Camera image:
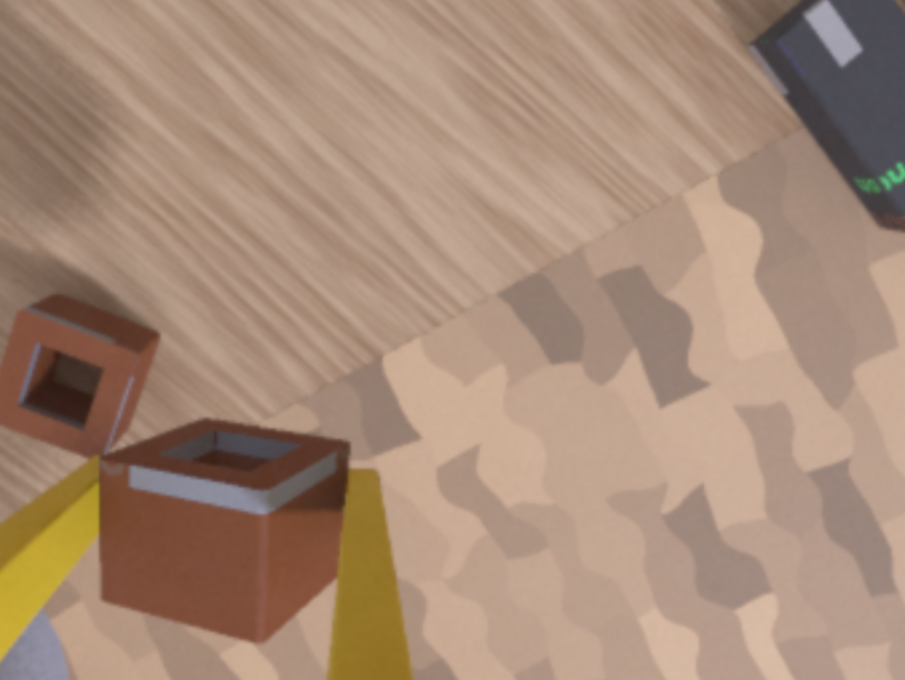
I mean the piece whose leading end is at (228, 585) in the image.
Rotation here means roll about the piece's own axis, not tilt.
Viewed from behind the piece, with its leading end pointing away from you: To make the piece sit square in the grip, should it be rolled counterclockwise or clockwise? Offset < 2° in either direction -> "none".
counterclockwise
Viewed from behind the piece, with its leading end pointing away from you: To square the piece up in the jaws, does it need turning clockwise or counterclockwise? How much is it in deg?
22° counterclockwise
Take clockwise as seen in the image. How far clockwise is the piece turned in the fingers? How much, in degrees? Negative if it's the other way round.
22
